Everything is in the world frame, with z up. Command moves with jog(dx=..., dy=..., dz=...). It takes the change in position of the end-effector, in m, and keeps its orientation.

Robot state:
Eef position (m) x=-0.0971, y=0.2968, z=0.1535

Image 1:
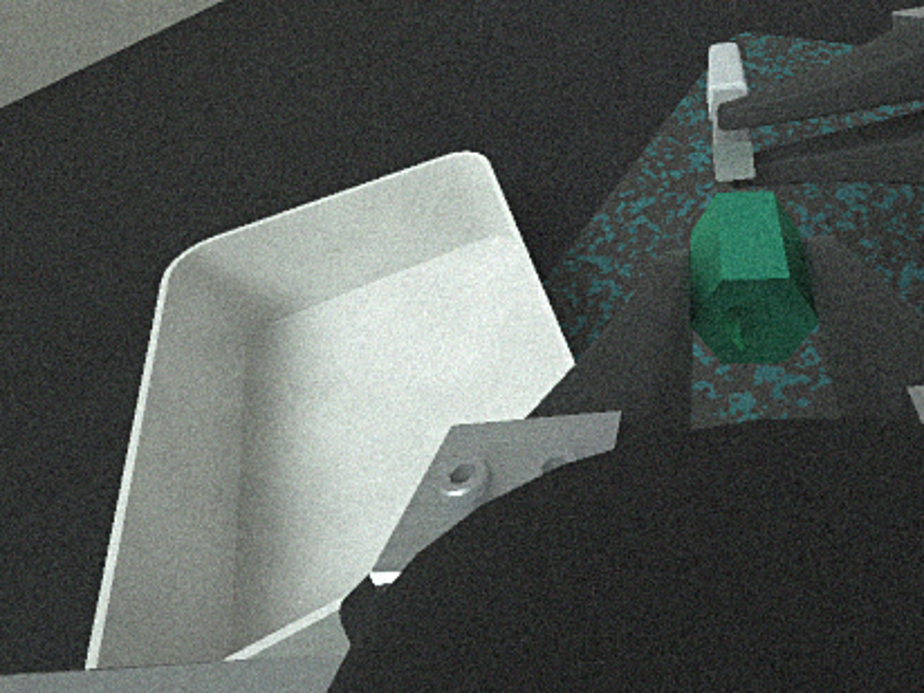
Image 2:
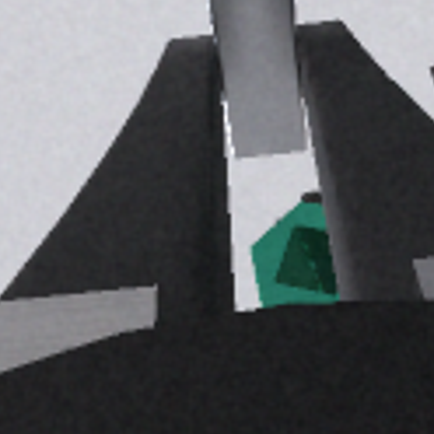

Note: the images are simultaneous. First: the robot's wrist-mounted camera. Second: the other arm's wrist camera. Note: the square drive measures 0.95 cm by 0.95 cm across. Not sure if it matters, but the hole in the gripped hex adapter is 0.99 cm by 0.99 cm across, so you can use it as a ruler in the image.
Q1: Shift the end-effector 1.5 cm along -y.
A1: jog(dx=0.0000, dy=-0.0150, dz=0.0000)
